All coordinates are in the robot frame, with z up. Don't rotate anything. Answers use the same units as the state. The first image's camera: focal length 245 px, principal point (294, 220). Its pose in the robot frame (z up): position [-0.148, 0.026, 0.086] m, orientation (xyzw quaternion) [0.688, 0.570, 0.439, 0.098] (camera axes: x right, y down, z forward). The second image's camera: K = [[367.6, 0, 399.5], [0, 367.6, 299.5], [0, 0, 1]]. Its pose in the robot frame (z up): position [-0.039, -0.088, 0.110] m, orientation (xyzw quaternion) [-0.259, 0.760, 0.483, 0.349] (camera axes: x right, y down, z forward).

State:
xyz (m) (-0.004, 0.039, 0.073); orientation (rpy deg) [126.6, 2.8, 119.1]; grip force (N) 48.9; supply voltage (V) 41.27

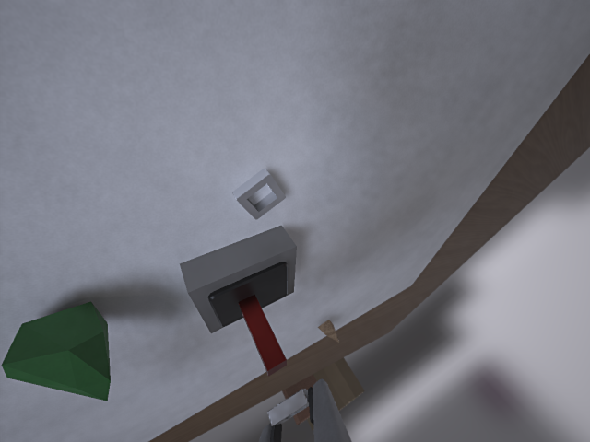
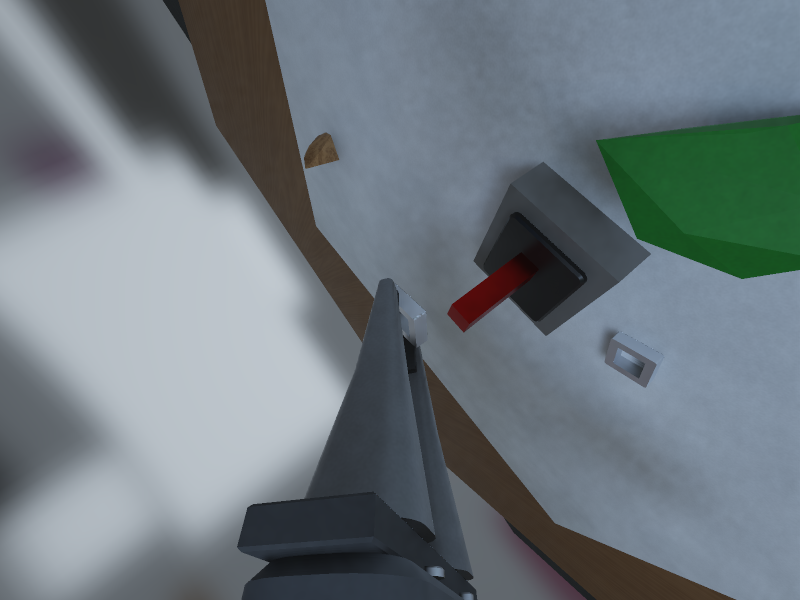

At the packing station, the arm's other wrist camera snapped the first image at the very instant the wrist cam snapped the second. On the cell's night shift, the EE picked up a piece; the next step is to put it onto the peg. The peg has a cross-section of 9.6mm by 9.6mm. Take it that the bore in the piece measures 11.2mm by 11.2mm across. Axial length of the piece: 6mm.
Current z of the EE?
0.073 m

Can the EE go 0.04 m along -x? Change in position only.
(-0.040, 0.000, 0.000)
